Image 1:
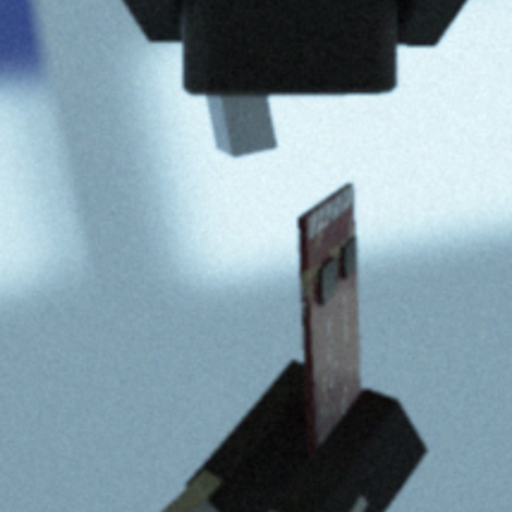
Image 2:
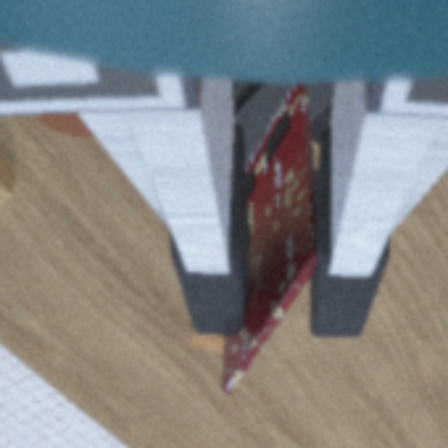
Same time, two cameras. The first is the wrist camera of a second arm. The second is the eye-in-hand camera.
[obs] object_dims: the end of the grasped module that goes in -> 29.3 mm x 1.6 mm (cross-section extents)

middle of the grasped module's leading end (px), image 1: [328, 197]
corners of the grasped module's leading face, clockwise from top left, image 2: [298, 73], [305, 77], [238, 191], [231, 188]
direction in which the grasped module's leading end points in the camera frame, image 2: [-0.03, -0.70, 0.72]
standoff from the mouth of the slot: 19 mm
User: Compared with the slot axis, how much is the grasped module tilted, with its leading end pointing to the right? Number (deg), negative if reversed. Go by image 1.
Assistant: -1.7
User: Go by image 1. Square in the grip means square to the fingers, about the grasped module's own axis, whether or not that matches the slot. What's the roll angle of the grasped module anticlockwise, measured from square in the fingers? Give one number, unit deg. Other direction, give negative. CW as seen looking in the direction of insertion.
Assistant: -26.4
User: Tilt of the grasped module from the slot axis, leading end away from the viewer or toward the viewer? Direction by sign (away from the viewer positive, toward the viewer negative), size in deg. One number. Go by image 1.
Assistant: 0.2
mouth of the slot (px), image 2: [261, 79]
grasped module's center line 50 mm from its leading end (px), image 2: [268, 289]
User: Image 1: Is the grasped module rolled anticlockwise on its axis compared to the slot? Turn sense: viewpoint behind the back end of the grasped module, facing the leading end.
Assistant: yes
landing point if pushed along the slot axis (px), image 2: [268, 96]
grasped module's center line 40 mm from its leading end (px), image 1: [336, 401]
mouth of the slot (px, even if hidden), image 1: [304, 88]
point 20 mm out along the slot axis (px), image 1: [305, 204]
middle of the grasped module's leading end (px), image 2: [266, 134]
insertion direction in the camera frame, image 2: [0.00, -0.68, 0.73]
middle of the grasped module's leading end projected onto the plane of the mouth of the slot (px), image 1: [327, 87]
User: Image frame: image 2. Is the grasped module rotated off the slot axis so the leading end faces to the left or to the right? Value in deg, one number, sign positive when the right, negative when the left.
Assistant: -1.4
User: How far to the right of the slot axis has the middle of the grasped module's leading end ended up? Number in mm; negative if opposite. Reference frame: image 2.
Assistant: 2
